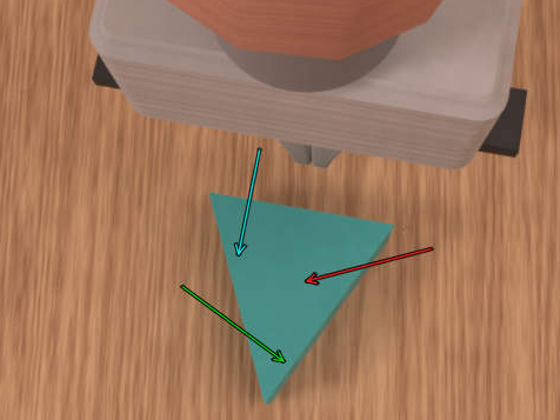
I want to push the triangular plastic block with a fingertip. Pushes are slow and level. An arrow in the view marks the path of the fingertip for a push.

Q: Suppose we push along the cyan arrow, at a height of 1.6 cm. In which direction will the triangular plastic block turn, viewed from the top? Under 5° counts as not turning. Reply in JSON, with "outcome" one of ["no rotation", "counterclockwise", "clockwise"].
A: {"outcome": "counterclockwise"}
